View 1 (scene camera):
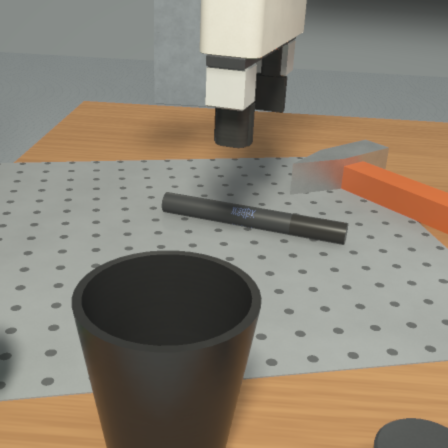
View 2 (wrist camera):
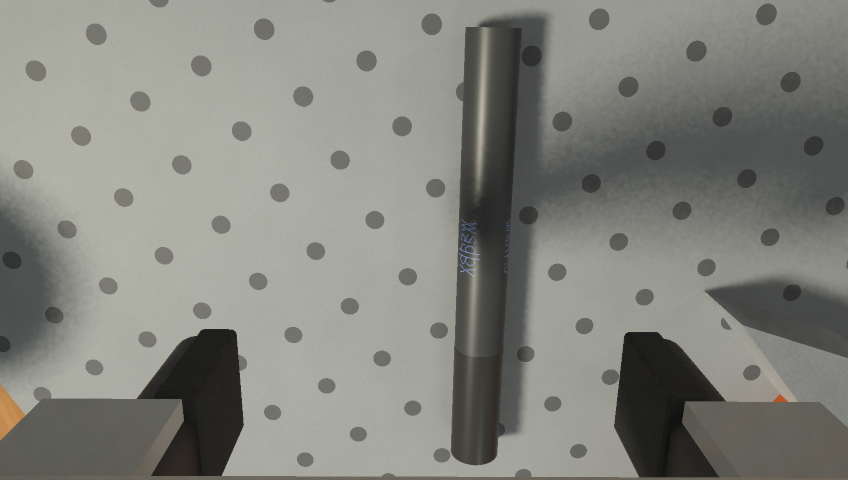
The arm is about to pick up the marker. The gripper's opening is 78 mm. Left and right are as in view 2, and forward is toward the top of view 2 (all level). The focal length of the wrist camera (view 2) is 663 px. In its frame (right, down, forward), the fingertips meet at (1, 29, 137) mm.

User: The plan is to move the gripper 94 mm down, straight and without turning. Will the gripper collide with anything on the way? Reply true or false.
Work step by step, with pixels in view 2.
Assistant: Path of the gripper's tip: (430, 380) to (424, 243)
Height above the table: 84 mm to -10 mm
After 85 mm, a finger hits the table at (566, 222).
Answer: true

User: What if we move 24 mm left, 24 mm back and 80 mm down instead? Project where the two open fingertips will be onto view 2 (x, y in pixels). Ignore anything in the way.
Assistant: (235, 323) and (470, 324)

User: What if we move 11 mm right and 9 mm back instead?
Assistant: (298, 416) and (668, 418)

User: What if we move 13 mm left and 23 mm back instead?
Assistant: (188, 474) and (548, 475)

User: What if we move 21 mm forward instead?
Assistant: (232, 284) and (627, 287)

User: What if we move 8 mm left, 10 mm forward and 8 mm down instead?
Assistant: (210, 317) and (575, 320)
